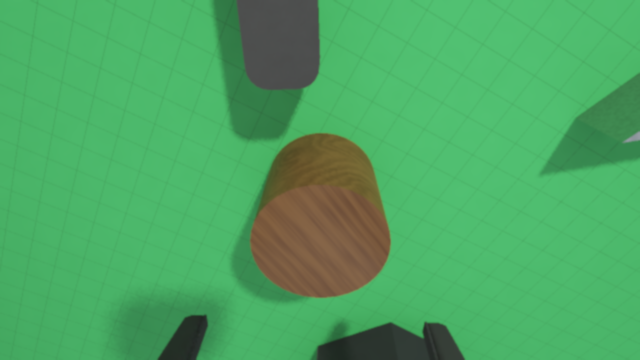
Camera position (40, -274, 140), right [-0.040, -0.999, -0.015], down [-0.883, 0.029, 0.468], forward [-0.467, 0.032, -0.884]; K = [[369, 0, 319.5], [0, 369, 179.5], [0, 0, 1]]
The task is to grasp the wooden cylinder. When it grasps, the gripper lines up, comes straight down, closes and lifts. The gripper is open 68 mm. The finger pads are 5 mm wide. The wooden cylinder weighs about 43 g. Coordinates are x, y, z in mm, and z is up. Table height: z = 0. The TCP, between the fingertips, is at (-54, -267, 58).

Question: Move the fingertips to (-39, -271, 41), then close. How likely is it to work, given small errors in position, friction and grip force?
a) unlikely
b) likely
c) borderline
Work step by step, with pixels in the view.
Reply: Open fingertips: (223, 246) and (425, 252)
Their height above the table: 41 mm
Way in: clear.
The fingers overlap it by 3 mm from their tips.
Width at the pads: 45 mm
Once gripped, the pads press on it head-on.
Weight: about 43 g
Center of mass: (321, 210), 3 mm horizontally from the middle of where it's gripped
The pads can hold that.
Answer: b

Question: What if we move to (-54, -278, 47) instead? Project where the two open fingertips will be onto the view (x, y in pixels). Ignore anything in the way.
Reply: (247, 293) and (447, 300)

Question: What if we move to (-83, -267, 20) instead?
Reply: (243, 296) and (397, 301)

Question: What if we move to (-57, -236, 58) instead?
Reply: (111, 326) and (323, 332)

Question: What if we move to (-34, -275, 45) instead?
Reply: (229, 242) and (442, 248)

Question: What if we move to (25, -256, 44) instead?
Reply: (123, 51) and (394, 59)
